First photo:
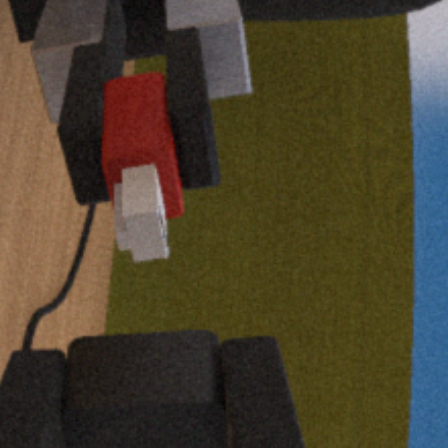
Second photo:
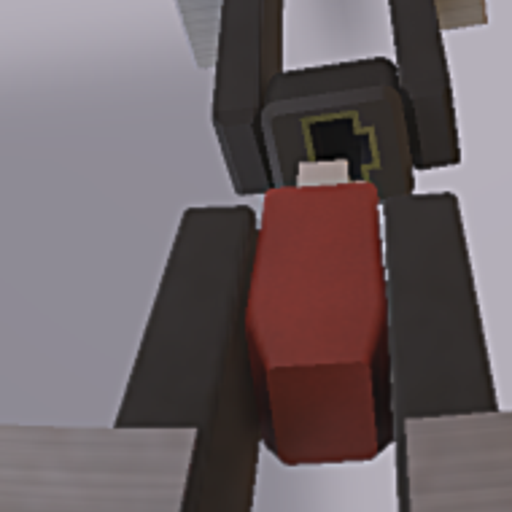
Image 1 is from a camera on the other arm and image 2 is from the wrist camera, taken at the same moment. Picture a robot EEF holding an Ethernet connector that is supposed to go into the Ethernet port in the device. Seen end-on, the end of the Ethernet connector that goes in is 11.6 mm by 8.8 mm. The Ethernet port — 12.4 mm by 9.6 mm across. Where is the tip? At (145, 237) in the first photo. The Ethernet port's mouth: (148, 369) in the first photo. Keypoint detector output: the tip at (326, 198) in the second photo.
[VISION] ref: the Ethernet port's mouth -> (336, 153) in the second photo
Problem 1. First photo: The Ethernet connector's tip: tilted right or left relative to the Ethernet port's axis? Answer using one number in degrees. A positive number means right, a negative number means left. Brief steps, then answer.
Tip at (145, 237)
50 mm back along its center line: (139, 100)
If it were straight, that would be at (146, 108)
The difference has a component of 6.8 px left
At about 4.21 px/mm, that's 6.8 / 4.21 = 1.6 mm
Its back end leans asin(1.6 / 50) = 2° that way, so its tip points right
Answer: 2
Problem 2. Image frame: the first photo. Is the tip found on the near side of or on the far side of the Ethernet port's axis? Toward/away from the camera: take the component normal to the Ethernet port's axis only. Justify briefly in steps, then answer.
The first photo: tip at (145, 237), Ethernet port at (148, 369)
The second photo: tip at (326, 198), Ethernet port at (336, 153)
Let g be the gap along the axis, d the offset away from the first photo's camera, and s the offset to the right in the first photo
s ≈ -0.7 mm
In the first photo it looks 24.3 mm out along the axis: 0.73 g - 0.68 d = 24.3
In the second photo it looks 6.6 mm out along the axis: 0.42 g + 0.87 d + 0.27 s = 6.6
Solving: g = 28.0 mm, d = -5.7 mm
Answer: near side
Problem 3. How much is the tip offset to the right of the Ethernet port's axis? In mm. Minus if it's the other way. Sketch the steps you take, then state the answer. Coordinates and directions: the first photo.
Tip at (145, 237), Ethernet port at (148, 369)
Gap along the axis ≈ 27.9 mm
Pushed straight in, it lands at (144, 345)
Its miss has a component of 4.1 px left
Scale that way ≈ 6.26 px/mm
Offset = 4.1 / 6.26 = 0.7 mm
Answer: -0.7
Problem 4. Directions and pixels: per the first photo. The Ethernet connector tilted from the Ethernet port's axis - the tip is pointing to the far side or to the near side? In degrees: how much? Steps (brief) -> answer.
Tip at (145, 237)
50 mm back along its center line: (139, 100)
If it were straight, that would be at (146, 108)
The difference has a component of 7.9 px to the near side
At about 3.71 px/mm, that's 7.9 / 3.71 = 2.1 mm
Its back end leans asin(2.1 / 50) = 2° that way, so its tip points to the far side
Answer: far side, 2 degrees
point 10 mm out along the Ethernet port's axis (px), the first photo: (149, 326)
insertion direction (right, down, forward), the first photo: [-0.01, 0.53, -0.85]
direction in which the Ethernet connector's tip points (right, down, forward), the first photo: [0.02, 0.57, -0.82]
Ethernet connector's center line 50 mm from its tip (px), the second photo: (323, 404)
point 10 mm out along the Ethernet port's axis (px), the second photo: (335, 179)
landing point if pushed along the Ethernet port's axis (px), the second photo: (331, 122)
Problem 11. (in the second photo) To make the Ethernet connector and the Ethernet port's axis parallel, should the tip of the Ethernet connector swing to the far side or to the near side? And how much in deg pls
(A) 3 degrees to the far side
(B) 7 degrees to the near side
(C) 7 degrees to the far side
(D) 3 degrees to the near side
D
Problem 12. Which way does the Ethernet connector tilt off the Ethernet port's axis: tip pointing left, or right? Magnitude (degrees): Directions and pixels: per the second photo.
left, 1 degree
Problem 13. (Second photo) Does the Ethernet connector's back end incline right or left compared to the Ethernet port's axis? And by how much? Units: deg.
right, 1 degree
